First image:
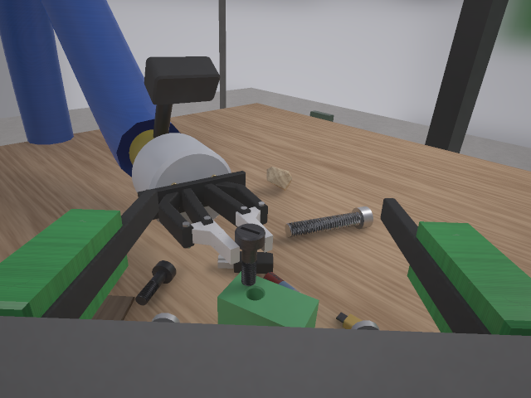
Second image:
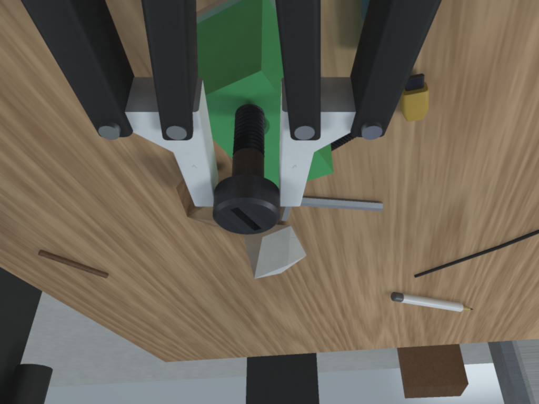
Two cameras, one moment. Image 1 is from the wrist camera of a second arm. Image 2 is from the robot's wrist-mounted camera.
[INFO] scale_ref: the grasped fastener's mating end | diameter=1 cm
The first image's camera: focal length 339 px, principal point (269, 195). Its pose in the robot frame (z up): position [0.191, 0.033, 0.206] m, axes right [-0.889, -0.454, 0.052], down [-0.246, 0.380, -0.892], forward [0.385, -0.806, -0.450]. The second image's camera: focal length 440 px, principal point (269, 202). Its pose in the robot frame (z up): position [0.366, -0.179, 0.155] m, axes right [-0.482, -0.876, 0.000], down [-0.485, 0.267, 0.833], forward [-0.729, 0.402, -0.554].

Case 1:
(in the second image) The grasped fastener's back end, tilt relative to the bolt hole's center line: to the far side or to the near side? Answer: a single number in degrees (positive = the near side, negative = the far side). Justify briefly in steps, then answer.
If it were straight, the grasped fastener would be seen about 45° from end-on
It's seen about 45° from end-on
Its back end leans 45 - 45 = 0°
So: 0

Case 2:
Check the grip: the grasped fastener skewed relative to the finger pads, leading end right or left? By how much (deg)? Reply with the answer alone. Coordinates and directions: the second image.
0°

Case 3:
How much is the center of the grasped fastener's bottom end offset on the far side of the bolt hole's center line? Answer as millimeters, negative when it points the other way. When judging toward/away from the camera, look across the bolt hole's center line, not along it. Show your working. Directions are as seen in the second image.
The second image: leading end at (249, 114), bolt hole at (250, 125)
The first image: leading end at (248, 281), bolt hole at (254, 292)
Let g be the gap along the axis, d the offset away from the second image's camera, and s the offset to the right in the second image
s ≈ -0.2 mm
In the second image it looks -3.8 mm out along the axis: 0.73 g + 0.69 d = -3.8
In the first image it looks 7.2 mm out along the axis: 0.73 g - 0.59 d + 0.34 s = 7.2
Solving: g = 3.0 mm, d = -8.6 mm
So: -8.6
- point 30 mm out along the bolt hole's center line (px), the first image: (256, 256)
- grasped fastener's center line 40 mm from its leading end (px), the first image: (250, 231)
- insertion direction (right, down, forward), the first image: [-0.05, 0.89, 0.45]
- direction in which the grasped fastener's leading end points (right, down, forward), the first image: [-0.05, 0.89, 0.45]
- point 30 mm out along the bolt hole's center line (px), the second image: (247, 196)
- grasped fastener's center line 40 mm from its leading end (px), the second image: (246, 217)
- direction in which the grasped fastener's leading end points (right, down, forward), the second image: [0.00, -0.83, 0.55]
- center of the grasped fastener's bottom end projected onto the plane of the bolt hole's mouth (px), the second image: (250, 107)
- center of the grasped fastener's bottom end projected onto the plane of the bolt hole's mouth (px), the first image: (248, 285)

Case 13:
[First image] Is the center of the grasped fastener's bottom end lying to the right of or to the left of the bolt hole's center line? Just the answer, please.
left
